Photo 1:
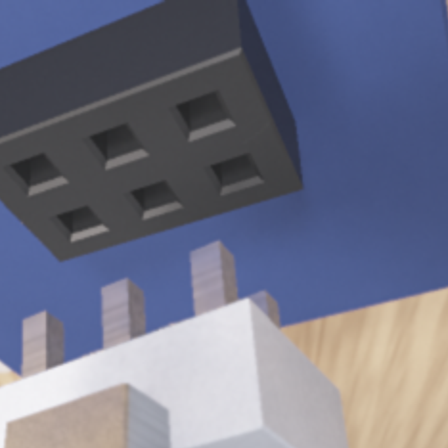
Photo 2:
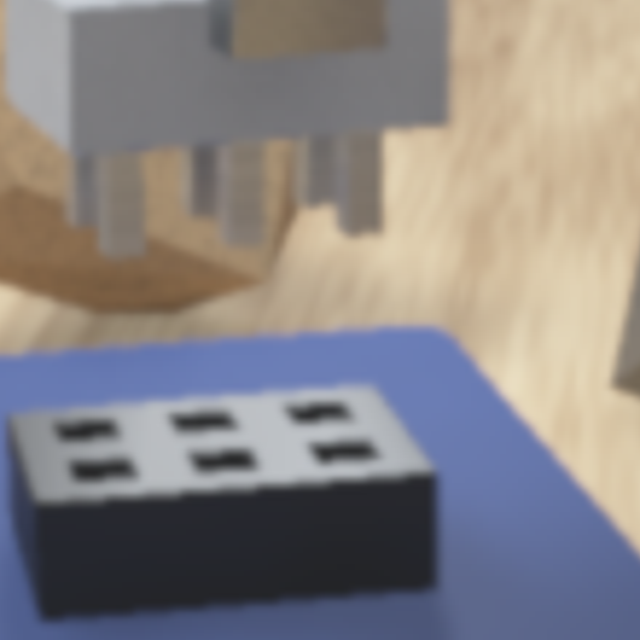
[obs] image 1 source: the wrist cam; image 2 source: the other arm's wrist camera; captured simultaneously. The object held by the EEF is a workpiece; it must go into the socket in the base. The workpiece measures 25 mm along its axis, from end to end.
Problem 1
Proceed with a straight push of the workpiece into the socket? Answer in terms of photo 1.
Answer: Not yet. Roll the workpiece 8 degrees clockwise, as seen from its back end. Shift the workpiece 1 mm to the left and 1 mm further from the camera. Then guide it straight in.
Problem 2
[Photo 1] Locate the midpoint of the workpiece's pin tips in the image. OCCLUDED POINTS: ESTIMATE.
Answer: [149, 311]
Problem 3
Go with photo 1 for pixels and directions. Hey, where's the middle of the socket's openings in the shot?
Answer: [135, 175]
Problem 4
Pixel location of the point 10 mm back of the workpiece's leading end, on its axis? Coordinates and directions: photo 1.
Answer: [153, 383]
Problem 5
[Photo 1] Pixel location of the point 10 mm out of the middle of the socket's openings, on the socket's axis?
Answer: [137, 236]
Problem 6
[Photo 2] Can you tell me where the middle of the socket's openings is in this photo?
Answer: [213, 440]
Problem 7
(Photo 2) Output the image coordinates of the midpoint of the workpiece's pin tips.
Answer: [222, 227]
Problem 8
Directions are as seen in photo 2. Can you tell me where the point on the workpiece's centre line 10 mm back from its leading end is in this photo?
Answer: [222, 128]
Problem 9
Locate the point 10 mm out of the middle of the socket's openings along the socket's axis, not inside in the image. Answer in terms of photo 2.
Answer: [210, 345]
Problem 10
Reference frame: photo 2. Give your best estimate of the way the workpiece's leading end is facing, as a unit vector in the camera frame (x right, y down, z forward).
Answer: [0.03, 0.97, 0.25]
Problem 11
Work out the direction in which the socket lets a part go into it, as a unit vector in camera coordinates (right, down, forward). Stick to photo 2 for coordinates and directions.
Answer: [0.05, 0.96, 0.26]
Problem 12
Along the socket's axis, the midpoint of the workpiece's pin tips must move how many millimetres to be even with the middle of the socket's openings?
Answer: 22 mm
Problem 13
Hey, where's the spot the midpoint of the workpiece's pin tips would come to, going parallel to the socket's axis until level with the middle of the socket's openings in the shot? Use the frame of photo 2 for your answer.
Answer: [228, 437]
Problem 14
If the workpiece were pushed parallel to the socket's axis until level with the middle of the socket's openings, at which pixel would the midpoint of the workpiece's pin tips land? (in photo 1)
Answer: [144, 169]
